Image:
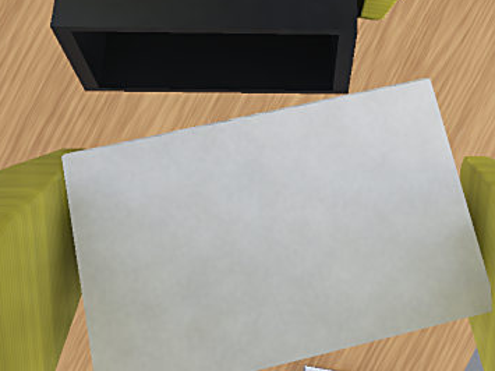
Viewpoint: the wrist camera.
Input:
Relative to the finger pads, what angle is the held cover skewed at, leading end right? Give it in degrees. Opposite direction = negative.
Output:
-14
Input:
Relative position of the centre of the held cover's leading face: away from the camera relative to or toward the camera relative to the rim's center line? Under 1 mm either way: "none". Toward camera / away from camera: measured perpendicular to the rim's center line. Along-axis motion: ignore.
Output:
none
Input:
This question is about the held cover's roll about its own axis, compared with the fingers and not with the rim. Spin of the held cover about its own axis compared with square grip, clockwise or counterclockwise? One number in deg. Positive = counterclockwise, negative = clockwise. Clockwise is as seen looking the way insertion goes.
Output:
-1
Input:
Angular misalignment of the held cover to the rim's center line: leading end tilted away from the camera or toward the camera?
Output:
Toward
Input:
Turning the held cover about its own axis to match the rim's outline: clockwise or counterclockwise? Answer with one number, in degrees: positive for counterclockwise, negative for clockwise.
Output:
1
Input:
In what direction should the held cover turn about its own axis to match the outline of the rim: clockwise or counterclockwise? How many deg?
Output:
Counterclockwise, 1°
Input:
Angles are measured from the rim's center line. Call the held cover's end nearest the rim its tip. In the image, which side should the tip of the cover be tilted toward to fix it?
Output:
Right
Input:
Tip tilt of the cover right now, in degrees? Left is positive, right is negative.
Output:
+14°
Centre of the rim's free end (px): (211, 63)
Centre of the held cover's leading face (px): (251, 137)
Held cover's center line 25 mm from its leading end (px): (295, 338)
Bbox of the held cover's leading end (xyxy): [61, 76, 429, 189]
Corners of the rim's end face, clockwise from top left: (49, 26), (357, 30), (348, 94), (85, 91)
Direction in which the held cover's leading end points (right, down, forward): [-0.23, -0.93, 0.28]
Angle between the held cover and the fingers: 57°
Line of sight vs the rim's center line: 63°
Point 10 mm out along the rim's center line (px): (206, 133)
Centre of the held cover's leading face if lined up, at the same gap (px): (206, 135)
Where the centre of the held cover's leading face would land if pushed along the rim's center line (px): (254, 66)
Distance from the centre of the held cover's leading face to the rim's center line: 5.7 mm
